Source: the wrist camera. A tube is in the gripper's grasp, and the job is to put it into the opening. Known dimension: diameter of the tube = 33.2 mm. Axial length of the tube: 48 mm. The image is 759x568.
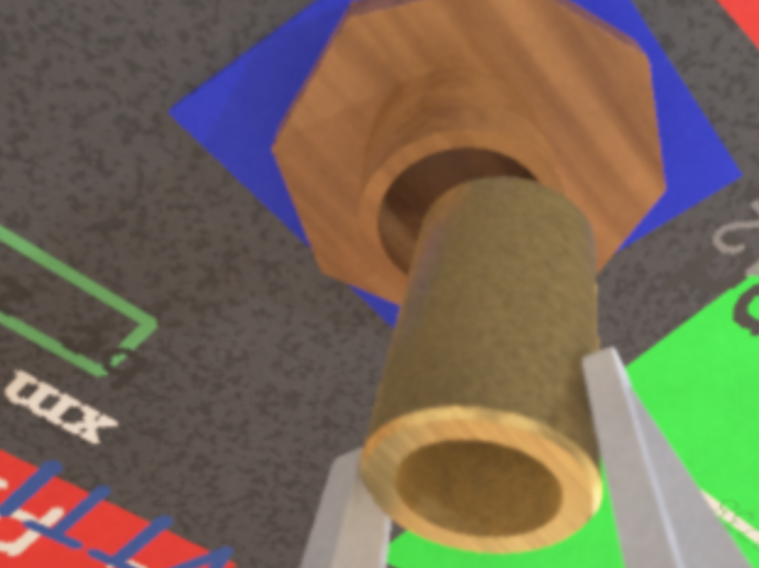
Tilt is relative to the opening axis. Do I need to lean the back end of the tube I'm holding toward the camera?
Yes.
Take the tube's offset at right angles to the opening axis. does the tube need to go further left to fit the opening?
yes
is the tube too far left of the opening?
no
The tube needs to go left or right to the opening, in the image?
Left
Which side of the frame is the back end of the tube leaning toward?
Left
